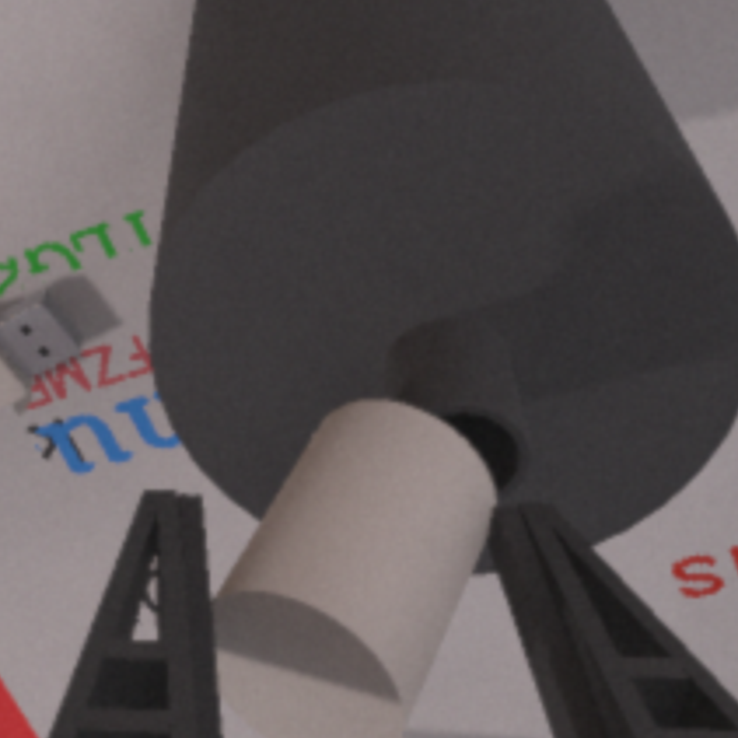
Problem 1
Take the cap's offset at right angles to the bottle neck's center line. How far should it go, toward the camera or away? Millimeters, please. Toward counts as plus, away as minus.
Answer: -1 mm
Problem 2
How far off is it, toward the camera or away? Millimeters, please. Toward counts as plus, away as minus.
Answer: +1 mm
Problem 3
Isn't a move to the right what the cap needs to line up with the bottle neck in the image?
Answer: Yes
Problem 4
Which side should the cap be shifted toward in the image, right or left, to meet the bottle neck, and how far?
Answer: Right, 5 mm
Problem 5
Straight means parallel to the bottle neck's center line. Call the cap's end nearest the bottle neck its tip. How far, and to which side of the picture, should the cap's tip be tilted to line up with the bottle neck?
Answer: 22.9° to the left
